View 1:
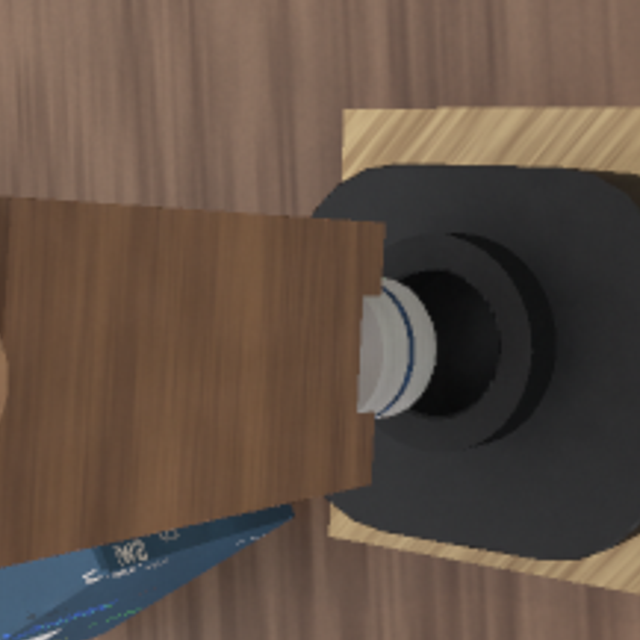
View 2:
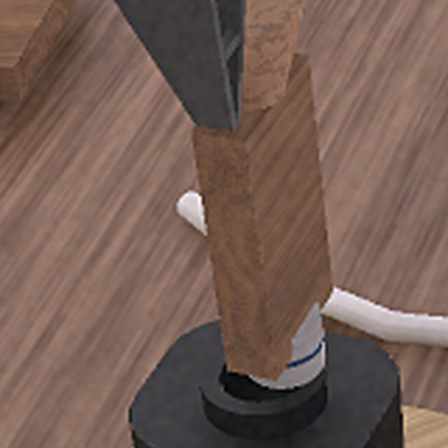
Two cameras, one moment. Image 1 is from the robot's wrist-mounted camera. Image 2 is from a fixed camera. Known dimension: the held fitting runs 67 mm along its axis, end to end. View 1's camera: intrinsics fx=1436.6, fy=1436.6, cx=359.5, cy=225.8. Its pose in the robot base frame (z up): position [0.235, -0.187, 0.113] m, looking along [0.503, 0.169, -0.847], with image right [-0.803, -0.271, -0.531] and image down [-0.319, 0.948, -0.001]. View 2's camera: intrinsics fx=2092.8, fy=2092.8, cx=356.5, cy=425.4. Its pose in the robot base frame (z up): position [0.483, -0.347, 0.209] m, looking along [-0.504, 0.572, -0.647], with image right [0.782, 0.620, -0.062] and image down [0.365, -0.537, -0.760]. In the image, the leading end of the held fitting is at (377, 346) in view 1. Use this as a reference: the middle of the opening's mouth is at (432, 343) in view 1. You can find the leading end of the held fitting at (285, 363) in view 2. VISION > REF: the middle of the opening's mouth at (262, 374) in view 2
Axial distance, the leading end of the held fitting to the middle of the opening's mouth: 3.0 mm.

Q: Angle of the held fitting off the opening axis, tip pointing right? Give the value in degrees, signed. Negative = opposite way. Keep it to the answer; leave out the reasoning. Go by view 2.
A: 1
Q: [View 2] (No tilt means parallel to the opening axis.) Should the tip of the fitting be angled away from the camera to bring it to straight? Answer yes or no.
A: no
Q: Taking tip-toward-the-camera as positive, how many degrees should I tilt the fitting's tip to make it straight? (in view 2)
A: 2 degrees
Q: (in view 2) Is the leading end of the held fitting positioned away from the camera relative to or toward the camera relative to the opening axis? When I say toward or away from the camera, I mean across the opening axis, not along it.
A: Toward
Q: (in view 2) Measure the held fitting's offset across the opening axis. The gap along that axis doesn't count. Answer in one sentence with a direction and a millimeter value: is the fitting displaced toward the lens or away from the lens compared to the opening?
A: It is displaced 1.5 mm toward the lens.
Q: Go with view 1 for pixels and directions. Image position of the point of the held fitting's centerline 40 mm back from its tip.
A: (83, 367)
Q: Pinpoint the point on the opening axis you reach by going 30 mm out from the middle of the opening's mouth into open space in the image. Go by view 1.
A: (241, 369)
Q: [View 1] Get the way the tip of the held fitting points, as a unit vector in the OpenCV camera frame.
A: [0.53, 0.03, 0.85]
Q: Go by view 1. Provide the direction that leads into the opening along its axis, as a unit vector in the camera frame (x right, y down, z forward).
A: [0.53, 0.00, 0.85]
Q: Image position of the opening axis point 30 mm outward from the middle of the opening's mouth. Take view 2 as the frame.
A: (244, 223)
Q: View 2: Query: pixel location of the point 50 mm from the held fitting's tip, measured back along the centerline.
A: (252, 103)
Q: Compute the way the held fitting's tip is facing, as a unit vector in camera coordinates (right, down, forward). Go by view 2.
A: [0.07, 0.74, 0.67]
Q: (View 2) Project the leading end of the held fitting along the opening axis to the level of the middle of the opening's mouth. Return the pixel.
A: (286, 377)
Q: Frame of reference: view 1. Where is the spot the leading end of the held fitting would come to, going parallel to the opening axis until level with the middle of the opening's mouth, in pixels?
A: (393, 344)
